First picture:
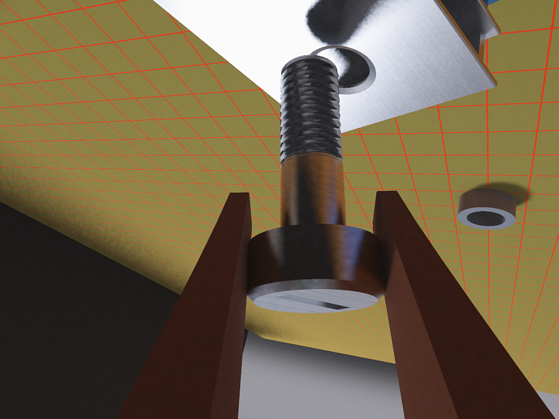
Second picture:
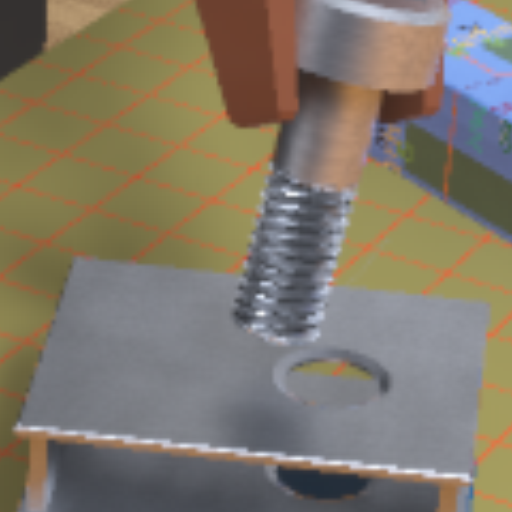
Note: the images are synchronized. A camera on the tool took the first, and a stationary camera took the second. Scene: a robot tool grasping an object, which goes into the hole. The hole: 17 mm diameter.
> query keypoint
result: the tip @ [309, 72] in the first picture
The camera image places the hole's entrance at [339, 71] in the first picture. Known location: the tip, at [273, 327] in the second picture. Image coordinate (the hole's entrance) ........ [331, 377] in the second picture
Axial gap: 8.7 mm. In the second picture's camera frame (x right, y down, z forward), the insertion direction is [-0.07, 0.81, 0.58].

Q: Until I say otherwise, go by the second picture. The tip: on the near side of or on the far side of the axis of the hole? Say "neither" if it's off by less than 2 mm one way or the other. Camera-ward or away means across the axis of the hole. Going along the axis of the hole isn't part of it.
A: neither
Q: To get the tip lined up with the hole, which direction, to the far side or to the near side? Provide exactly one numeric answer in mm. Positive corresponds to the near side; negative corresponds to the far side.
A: +0.5
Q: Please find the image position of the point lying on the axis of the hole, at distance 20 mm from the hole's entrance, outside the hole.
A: [340, 276]
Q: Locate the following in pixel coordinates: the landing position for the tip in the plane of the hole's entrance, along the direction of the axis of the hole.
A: [270, 371]
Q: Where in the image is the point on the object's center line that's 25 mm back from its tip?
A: [309, 193]
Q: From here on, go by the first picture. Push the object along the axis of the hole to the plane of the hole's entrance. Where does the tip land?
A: [315, 48]
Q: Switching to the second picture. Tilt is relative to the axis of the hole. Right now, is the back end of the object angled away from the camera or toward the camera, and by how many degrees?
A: Away from the camera, 9 degrees
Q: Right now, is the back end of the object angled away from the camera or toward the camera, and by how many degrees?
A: Away from the camera, 9 degrees
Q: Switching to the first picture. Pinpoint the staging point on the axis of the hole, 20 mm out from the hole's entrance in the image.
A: [326, 128]
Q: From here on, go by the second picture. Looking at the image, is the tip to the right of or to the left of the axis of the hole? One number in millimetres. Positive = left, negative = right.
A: +10.9
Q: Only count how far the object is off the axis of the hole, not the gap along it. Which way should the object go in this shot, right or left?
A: It should go right.
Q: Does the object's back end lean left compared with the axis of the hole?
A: No
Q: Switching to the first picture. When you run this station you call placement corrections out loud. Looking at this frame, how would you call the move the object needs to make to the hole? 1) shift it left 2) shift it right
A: 2
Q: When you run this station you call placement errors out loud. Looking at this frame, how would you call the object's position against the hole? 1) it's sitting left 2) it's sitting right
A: 1
